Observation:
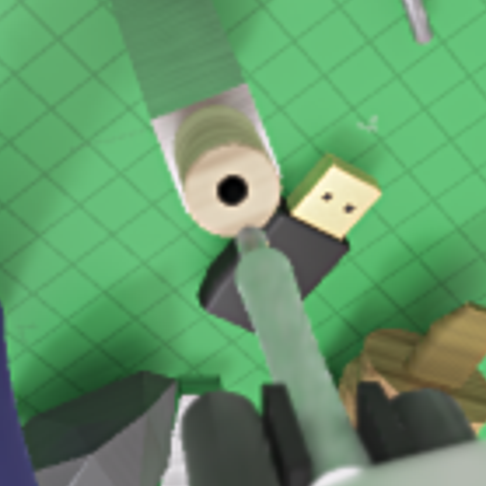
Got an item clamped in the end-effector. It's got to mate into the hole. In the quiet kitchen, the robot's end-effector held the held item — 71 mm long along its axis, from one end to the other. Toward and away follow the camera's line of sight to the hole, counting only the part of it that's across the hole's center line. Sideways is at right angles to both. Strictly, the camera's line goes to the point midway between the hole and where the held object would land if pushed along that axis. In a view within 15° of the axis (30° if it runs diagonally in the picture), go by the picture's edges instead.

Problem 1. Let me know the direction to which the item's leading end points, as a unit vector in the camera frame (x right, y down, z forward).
[-0.04, -0.35, 0.94]

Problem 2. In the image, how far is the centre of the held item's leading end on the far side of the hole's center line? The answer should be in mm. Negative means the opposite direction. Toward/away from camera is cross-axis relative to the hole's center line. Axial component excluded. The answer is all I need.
+0.7

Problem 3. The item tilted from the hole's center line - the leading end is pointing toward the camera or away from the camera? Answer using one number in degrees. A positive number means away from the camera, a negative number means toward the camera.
0

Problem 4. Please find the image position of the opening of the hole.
(232, 190)

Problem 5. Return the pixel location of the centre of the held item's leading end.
(250, 239)

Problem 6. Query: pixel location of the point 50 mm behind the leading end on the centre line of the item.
(308, 399)

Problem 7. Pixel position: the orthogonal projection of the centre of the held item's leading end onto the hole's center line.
(249, 233)
